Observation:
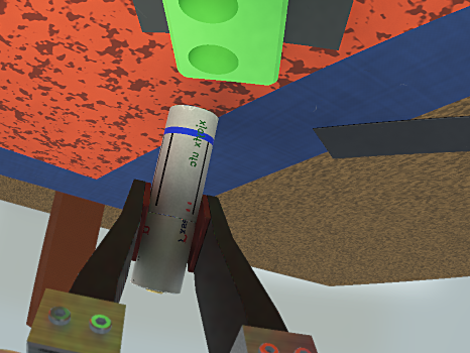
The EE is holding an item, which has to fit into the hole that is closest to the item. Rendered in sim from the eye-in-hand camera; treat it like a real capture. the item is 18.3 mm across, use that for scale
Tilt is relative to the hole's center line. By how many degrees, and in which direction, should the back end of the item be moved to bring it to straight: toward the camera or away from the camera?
11°, toward the camera
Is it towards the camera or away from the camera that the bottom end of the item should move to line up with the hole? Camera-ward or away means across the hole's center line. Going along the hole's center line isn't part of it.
Towards
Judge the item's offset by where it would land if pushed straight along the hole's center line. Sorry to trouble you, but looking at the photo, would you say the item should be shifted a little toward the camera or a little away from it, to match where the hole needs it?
toward
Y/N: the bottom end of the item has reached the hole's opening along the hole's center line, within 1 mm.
No
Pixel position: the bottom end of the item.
x=194, y=113
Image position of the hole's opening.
x=213, y=60
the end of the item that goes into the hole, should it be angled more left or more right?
left
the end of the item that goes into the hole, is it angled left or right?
right
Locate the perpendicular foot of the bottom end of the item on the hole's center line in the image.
x=204, y=113
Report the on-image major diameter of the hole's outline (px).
51
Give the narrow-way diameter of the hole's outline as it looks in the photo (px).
29
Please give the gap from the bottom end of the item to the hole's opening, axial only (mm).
24.4
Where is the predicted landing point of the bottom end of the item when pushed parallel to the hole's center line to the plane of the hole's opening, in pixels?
x=203, y=60
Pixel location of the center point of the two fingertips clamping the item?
x=169, y=214
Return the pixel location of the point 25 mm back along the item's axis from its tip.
x=179, y=178
